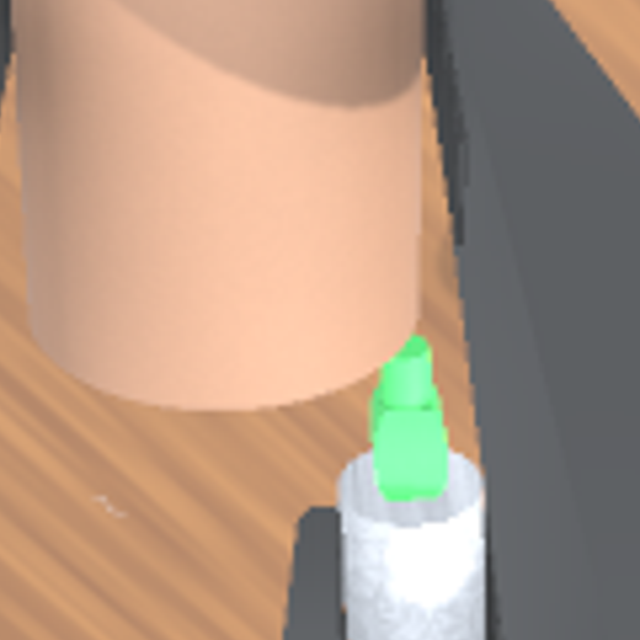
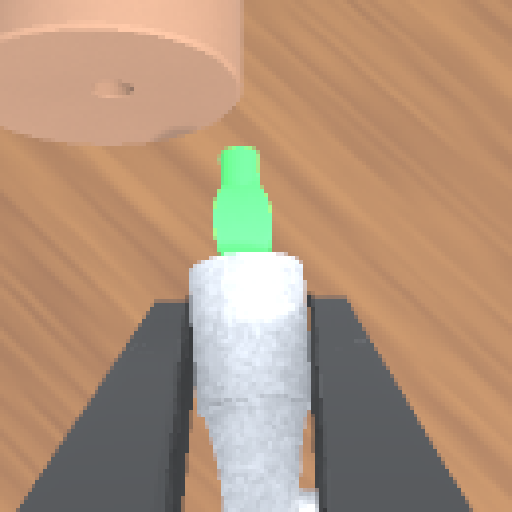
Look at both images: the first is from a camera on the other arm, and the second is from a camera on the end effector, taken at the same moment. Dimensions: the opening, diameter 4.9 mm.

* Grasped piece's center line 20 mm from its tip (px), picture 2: x=248, y=312
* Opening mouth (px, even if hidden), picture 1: x=243, y=312
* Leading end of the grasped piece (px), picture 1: x=404, y=346
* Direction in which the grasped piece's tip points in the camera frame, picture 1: [-0.07, -0.94, -0.33]
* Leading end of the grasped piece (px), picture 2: x=238, y=153
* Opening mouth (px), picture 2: x=112, y=89
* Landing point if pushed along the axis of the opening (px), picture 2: x=237, y=103
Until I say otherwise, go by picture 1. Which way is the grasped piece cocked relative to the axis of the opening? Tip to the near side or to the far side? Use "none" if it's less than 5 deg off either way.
none
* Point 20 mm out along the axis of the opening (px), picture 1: x=247, y=504
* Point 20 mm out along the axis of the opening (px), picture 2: x=111, y=250
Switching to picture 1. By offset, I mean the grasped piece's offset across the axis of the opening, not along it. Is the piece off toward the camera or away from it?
away
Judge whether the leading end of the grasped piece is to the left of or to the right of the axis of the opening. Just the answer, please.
Right
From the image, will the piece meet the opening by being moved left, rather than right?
Yes
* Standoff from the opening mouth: 7 mm
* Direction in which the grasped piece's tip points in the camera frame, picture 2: [-0.07, -0.96, 0.27]
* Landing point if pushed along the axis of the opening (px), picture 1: x=405, y=283
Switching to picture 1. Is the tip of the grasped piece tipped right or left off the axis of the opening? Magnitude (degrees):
3 deg left
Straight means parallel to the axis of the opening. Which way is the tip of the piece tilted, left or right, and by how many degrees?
Left, 3 degrees
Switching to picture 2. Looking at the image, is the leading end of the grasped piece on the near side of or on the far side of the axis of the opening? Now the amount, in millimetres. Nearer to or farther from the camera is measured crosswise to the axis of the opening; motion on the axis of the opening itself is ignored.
4 mm to the far side
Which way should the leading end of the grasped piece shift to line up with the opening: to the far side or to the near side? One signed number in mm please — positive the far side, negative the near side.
-4
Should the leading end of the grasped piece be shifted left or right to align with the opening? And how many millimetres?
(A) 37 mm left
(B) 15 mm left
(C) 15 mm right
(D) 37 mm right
B
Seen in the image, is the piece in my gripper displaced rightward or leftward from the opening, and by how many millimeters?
Rightward, 15 mm
